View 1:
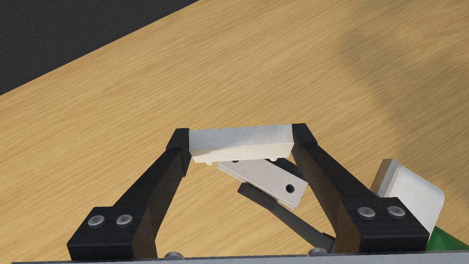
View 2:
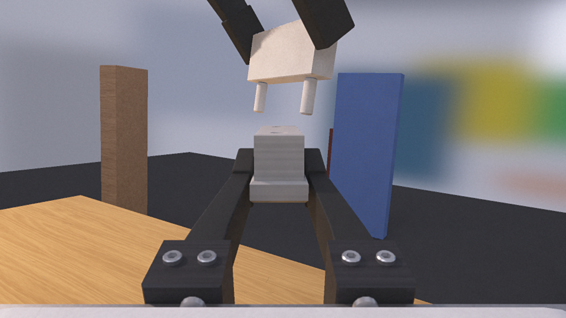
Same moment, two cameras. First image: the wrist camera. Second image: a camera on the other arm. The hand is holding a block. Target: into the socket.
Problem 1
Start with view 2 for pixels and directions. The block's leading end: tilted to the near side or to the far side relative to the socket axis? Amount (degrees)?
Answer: 4° to the near side
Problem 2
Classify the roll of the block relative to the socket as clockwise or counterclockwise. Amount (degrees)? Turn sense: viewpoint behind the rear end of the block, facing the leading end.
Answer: 32° counterclockwise
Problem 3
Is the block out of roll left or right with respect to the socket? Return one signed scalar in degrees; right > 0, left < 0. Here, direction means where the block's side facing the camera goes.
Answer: 32
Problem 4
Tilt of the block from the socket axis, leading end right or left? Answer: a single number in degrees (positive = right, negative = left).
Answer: -8
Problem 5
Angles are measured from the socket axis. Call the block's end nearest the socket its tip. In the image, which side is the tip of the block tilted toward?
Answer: Left
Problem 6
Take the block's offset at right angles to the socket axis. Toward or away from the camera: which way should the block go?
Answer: Toward the camera
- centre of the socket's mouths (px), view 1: [262, 172]
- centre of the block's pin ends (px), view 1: [241, 159]
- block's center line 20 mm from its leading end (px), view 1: [241, 148]
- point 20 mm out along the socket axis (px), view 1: [264, 169]
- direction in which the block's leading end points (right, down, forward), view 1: [0.04, 0.38, 0.92]
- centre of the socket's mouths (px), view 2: [279, 129]
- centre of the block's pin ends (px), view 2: [279, 113]
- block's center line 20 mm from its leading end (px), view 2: [285, 70]
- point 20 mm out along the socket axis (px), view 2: [279, 81]
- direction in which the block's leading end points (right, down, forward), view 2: [-0.14, 0.99, 0.07]
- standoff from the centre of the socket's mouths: 6.4 mm
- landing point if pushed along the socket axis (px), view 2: [279, 127]
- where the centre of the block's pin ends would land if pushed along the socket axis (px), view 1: [241, 160]
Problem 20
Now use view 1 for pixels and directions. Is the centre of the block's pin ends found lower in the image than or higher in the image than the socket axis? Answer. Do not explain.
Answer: higher
